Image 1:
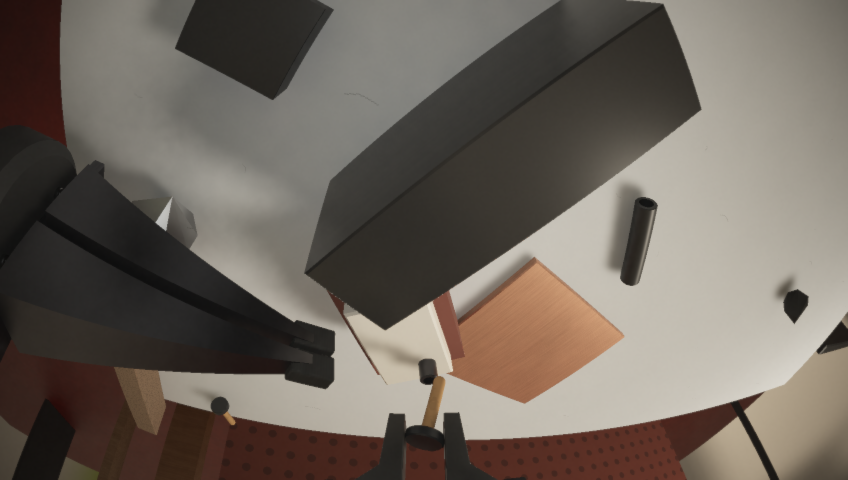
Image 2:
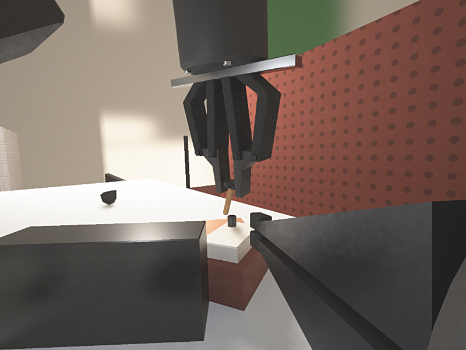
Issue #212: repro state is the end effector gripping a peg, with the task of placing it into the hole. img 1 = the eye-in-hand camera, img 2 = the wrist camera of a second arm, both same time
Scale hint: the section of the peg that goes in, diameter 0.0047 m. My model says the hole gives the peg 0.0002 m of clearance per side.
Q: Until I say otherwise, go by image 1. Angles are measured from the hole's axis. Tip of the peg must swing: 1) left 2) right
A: 1
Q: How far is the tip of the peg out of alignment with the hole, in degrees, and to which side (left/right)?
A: 18 degrees, right
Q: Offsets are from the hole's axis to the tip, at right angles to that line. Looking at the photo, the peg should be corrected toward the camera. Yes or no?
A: No
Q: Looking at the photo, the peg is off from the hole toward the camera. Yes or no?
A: Yes
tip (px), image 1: (440, 377)
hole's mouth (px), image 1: (429, 380)
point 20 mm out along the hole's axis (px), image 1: (434, 424)
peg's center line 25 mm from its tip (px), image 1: (426, 432)
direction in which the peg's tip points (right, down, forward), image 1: [0.23, -0.56, 0.80]
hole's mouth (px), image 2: (231, 215)
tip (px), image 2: (225, 214)
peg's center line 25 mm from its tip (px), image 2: (231, 187)
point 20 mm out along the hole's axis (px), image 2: (231, 191)
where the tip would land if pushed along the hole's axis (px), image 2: (225, 215)
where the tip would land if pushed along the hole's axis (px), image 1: (440, 375)
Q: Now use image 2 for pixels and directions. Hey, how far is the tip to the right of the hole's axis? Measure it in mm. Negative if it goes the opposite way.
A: -5
